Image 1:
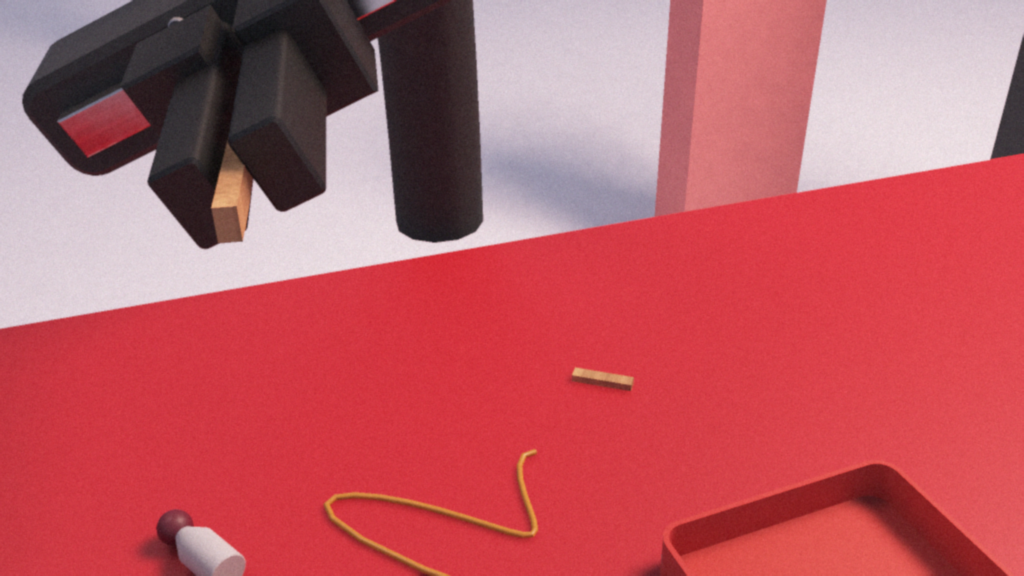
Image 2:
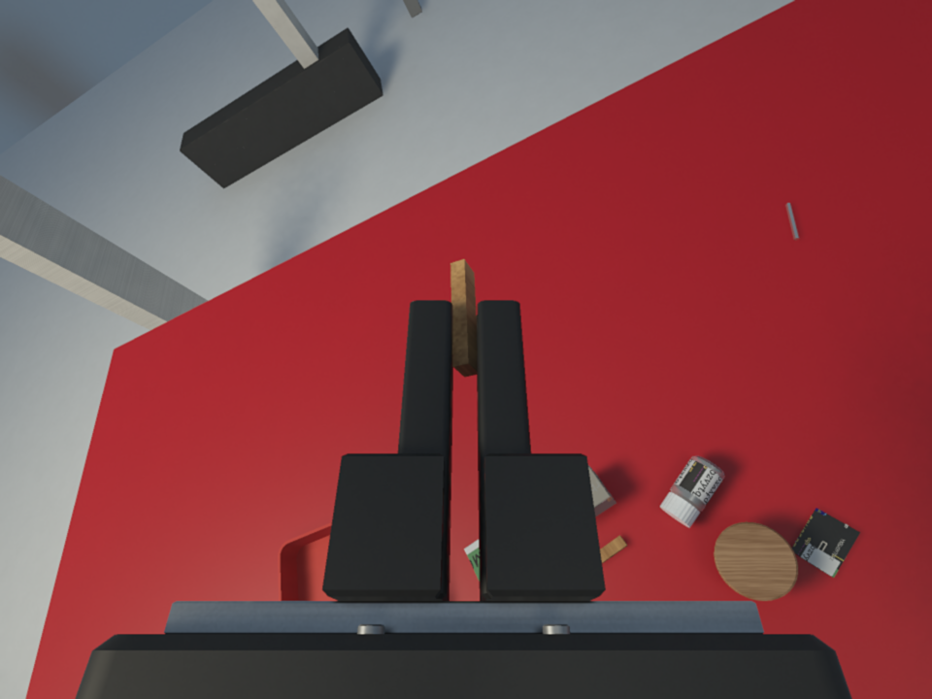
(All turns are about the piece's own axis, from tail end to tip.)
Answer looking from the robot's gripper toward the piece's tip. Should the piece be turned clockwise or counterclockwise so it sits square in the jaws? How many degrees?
24° clockwise

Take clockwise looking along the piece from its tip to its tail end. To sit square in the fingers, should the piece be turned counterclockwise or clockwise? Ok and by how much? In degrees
24° counterclockwise

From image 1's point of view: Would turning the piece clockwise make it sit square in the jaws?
no

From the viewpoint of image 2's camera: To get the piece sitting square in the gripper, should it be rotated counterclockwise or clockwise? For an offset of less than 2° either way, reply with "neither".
clockwise
